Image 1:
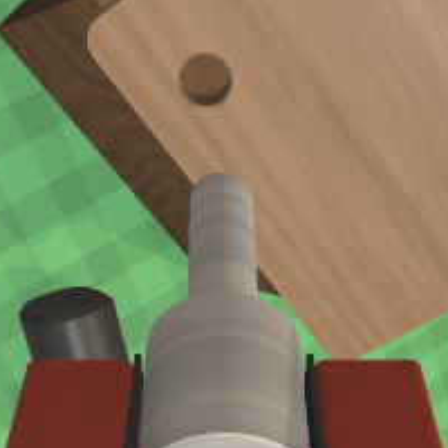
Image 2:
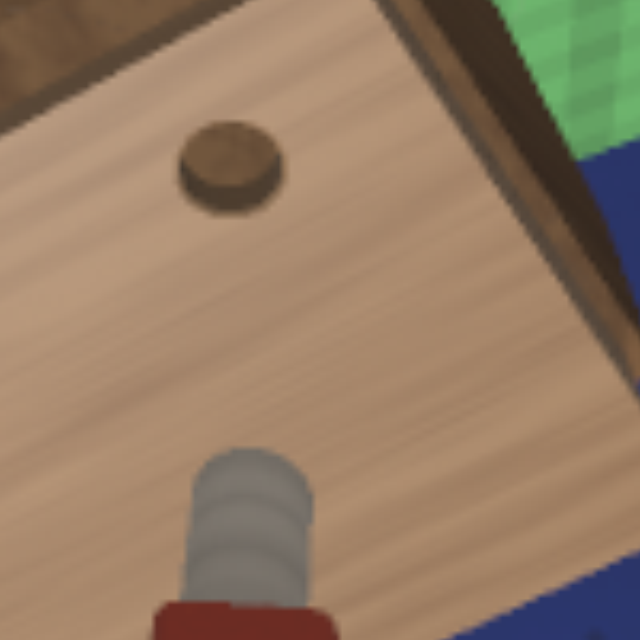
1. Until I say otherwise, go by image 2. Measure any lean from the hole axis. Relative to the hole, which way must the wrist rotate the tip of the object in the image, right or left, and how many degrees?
Left, 6 degrees

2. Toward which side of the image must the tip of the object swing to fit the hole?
Left

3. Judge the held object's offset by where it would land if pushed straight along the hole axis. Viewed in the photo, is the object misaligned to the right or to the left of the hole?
Left

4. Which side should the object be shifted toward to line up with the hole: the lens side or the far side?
the lens side

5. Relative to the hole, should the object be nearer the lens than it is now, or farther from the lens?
Nearer
